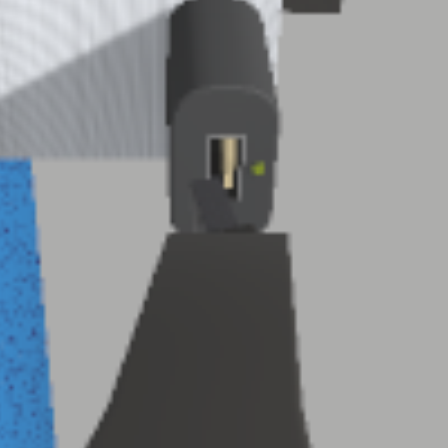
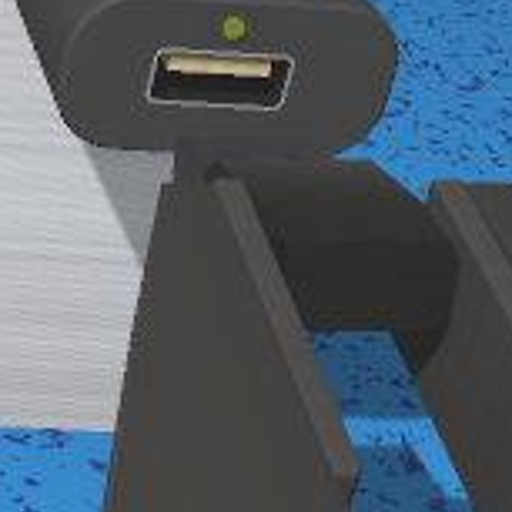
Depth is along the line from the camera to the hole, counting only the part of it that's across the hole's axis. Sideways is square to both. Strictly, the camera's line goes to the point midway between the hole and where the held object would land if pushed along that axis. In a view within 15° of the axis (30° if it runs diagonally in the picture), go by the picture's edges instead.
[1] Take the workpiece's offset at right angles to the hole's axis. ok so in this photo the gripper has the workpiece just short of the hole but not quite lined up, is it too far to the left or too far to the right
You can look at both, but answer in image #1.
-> too far to the left
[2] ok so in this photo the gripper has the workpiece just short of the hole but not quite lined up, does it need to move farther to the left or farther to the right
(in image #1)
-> farther to the right
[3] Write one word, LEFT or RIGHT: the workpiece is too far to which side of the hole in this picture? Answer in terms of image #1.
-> LEFT
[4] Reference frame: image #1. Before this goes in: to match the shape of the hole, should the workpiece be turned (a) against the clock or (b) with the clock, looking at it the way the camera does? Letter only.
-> b
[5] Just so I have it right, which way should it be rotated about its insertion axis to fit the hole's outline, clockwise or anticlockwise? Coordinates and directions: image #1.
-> Clockwise
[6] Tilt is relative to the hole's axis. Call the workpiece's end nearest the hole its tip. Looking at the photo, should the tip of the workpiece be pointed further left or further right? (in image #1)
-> It should be pointed further right.
